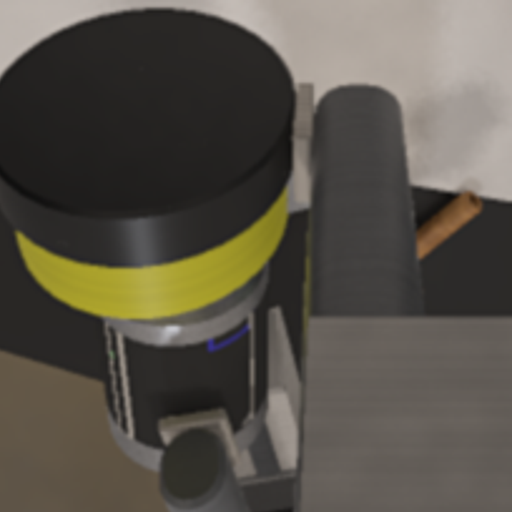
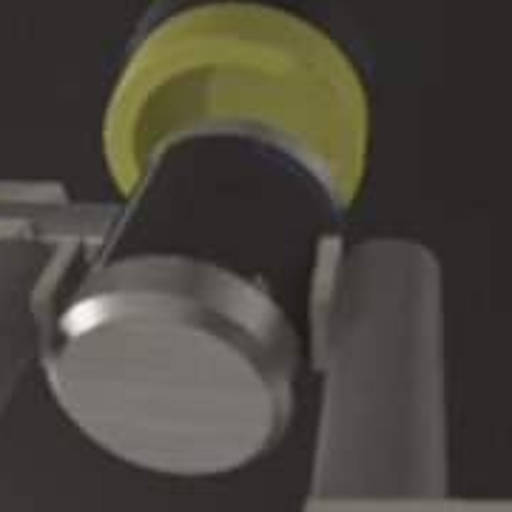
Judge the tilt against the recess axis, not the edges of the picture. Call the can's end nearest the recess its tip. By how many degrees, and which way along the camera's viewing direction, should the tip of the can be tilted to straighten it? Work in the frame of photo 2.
2.8° away from the camera
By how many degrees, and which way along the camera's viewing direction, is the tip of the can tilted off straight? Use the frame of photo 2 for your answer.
2.8° toward the camera
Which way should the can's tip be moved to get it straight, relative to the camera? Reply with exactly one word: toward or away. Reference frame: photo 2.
away
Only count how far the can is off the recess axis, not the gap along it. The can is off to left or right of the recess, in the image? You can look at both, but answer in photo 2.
Right
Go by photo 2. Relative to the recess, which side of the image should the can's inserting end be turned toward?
Left
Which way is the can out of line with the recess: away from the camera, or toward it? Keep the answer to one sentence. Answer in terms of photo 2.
It is out of line toward the camera.
